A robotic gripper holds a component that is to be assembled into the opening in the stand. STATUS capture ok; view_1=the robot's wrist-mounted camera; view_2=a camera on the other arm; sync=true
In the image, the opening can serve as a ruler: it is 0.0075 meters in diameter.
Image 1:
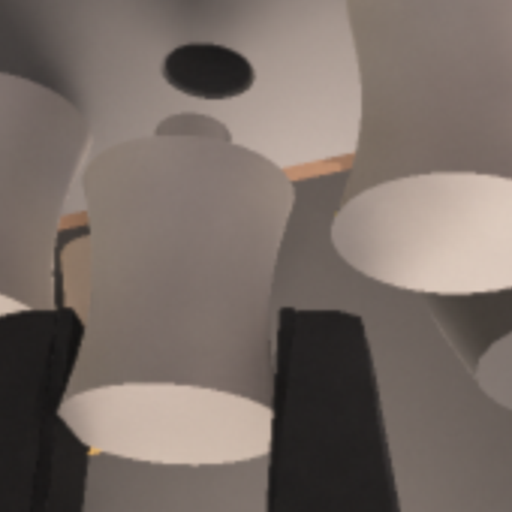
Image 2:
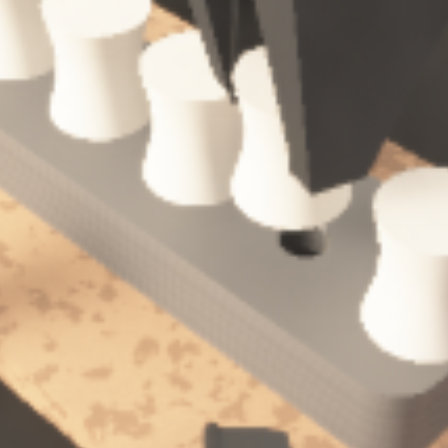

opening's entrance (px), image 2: (304, 238)
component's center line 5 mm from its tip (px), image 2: (291, 190)
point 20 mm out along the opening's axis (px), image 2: (311, 137)
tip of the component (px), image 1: (193, 133)
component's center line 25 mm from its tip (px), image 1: (173, 408)
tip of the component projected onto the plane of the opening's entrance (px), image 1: (199, 86)
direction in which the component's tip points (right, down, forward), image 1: [-0.04, -0.82, 0.56]
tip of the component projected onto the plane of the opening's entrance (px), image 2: (289, 238)
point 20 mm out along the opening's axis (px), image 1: (182, 279)
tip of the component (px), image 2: (290, 214)
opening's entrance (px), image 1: (207, 72)
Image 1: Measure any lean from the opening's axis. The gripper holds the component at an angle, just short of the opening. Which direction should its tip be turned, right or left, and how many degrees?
Right, 2 degrees
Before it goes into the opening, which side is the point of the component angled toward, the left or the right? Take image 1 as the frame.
It's angled toward the left.
